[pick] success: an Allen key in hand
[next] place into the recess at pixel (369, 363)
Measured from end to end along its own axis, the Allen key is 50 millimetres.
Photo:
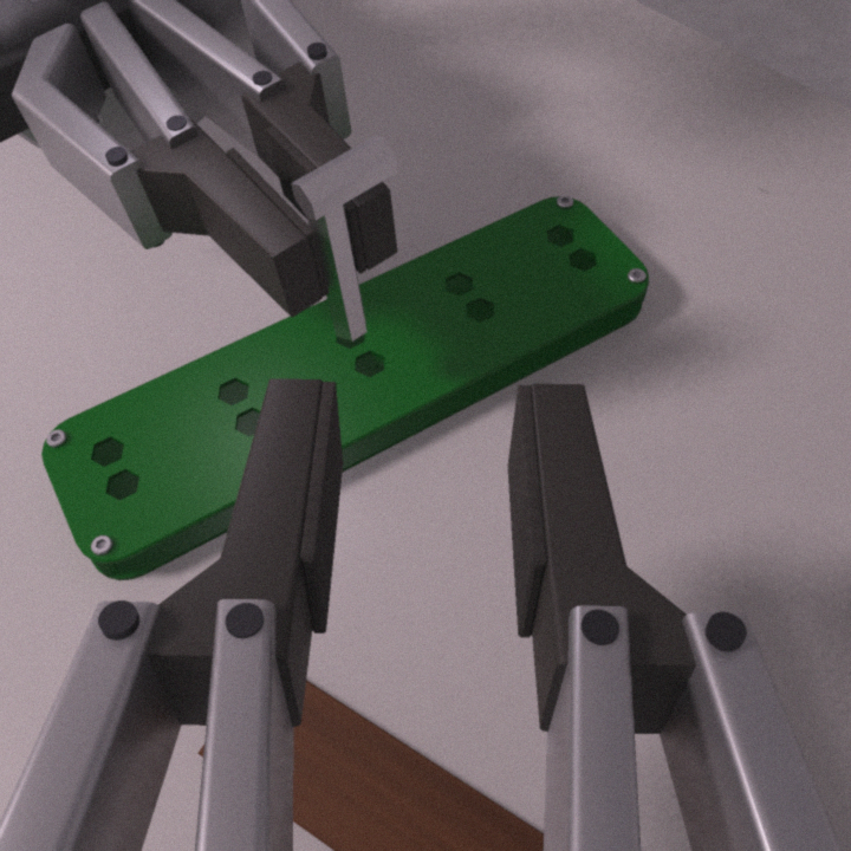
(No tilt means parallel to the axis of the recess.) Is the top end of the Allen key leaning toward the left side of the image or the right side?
Left side
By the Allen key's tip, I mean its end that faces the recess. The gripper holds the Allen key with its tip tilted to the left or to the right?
The tip is tilted to the right.
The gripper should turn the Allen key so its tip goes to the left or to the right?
So the tip goes to the left.
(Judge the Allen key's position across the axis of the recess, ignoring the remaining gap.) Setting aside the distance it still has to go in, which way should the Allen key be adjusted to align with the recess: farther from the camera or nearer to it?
Farther
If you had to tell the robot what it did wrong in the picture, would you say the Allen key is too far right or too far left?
I'd say it's too far left.
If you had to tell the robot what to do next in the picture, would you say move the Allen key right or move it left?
I'd say move it right.
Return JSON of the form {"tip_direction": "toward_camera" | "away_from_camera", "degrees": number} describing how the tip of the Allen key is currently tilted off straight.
{"tip_direction": "away_from_camera", "degrees": 2}
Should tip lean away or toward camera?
toward
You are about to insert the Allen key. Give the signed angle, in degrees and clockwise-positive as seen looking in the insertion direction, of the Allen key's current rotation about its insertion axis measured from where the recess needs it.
-7°
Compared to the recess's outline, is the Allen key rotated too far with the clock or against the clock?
against
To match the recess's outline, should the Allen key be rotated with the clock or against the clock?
with
